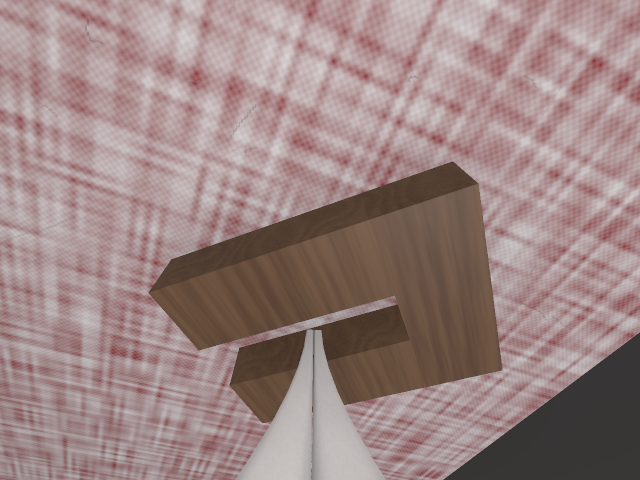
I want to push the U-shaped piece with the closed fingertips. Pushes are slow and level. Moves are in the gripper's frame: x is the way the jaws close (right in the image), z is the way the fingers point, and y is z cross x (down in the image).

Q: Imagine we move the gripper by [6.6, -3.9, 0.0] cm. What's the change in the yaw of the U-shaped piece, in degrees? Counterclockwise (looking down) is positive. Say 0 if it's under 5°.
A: 0

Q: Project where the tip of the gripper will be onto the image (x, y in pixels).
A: [537, 249]

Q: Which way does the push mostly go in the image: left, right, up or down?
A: right

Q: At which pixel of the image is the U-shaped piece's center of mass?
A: [349, 313]
